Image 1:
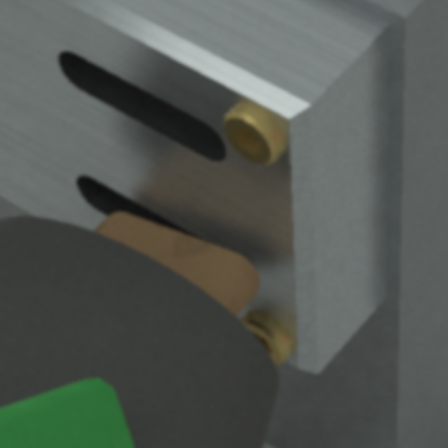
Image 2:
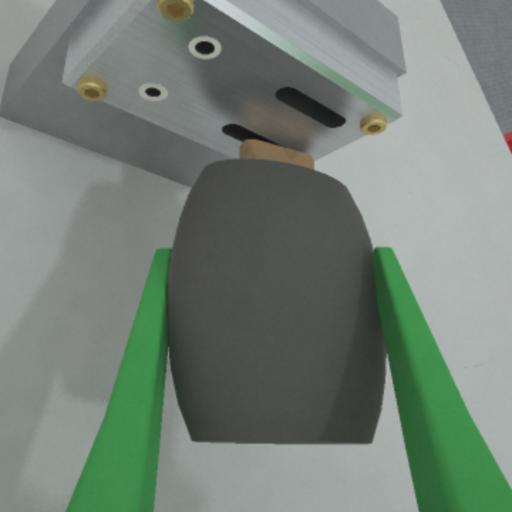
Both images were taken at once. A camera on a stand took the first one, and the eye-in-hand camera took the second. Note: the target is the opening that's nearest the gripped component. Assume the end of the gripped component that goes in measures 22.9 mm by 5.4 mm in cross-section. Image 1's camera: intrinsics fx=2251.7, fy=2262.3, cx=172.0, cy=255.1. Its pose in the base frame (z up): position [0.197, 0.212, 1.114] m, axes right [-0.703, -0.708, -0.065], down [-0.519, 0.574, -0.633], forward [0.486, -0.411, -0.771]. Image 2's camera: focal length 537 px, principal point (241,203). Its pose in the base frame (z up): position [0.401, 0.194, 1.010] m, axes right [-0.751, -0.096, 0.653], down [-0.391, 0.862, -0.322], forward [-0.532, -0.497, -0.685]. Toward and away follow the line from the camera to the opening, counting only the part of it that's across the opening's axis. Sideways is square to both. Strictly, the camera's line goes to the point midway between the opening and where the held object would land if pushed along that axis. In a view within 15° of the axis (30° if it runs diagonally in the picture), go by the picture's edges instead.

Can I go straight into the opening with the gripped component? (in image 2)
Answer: Not yet. Twist the gripped component 14 degrees clockwise, as seen from its tail end. Move the gripped component 6 mm left and 3 mm closer to the camera. Then slide it straight in.
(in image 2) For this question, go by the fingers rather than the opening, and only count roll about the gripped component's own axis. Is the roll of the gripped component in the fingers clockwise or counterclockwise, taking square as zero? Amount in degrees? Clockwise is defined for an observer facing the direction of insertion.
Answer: 26 degrees clockwise
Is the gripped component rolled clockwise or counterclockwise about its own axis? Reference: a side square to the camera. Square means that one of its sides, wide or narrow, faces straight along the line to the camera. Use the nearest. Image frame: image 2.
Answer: Clockwise
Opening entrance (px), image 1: (154,227)
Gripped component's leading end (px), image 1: (185,249)
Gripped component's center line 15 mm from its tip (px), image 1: (101,336)
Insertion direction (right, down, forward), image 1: [0.62, -0.63, 0.47]
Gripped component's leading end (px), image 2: (277,151)
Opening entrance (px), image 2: (256,141)
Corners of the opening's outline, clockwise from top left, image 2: (217,130), (231,121), (293,151), (279,159)
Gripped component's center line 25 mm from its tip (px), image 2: (280,234)
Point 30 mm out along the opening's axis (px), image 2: (257,243)
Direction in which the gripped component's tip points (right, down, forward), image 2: [0.00, -0.90, 0.43]
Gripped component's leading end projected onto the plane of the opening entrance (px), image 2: (277,146)
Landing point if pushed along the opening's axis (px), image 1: (194,239)
